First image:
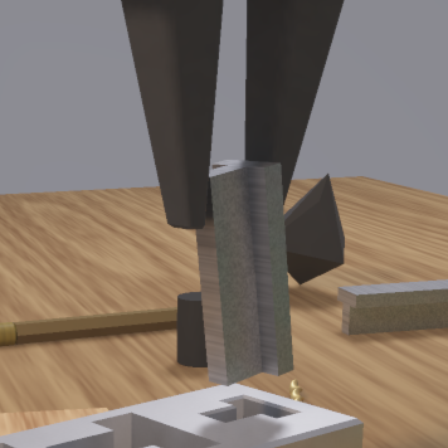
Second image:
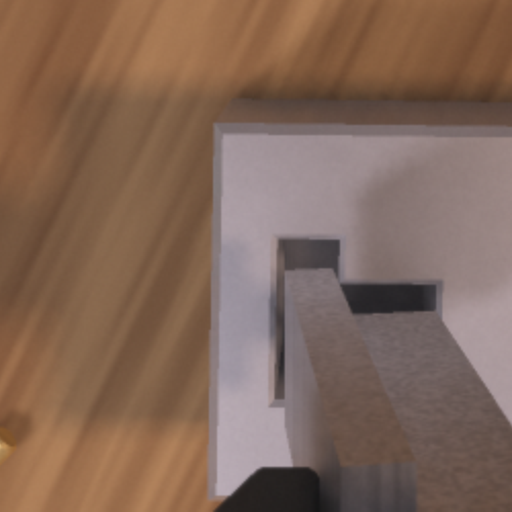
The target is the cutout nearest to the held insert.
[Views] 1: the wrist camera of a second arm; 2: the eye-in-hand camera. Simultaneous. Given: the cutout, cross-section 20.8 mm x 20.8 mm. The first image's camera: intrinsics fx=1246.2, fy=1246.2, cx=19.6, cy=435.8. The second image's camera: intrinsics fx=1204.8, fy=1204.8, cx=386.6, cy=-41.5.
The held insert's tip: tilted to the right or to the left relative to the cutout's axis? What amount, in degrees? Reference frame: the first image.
Right, 5°

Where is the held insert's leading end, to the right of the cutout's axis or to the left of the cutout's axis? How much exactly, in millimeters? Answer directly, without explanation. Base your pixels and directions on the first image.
0 mm

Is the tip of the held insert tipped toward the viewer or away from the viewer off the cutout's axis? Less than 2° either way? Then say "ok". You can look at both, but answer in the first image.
Away

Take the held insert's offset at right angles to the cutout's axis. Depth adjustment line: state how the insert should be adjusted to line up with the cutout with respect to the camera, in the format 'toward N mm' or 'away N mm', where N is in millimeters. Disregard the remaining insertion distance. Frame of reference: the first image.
away 1 mm

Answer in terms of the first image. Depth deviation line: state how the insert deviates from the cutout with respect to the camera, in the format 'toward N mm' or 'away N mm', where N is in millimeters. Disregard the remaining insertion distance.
toward 1 mm
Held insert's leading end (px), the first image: (243, 373)
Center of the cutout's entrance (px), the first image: (242, 410)
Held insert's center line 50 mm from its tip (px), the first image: (228, 185)
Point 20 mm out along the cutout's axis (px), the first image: (244, 337)
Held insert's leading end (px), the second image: (360, 343)
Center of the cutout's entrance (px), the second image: (356, 321)
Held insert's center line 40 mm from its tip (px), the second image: (424, 493)
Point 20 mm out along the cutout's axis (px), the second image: (358, 375)
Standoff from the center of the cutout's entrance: 10 mm
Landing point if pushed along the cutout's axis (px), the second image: (359, 317)
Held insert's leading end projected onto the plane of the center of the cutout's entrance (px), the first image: (242, 411)

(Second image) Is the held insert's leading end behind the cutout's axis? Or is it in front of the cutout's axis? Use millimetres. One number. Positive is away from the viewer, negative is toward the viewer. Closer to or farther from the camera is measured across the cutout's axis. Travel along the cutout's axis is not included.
0
